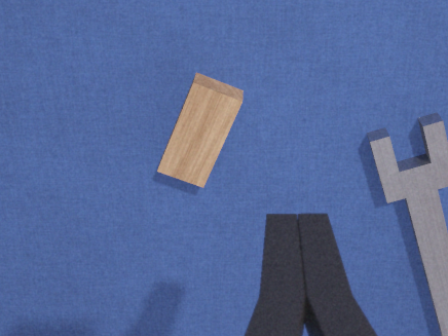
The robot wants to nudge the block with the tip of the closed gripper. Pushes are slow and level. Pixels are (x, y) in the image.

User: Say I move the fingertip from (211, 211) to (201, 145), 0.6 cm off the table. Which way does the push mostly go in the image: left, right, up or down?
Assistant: up

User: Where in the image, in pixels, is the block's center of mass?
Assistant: (199, 131)

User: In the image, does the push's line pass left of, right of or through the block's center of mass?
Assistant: Through it

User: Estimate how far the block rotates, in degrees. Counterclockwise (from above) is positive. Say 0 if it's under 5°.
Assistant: 0
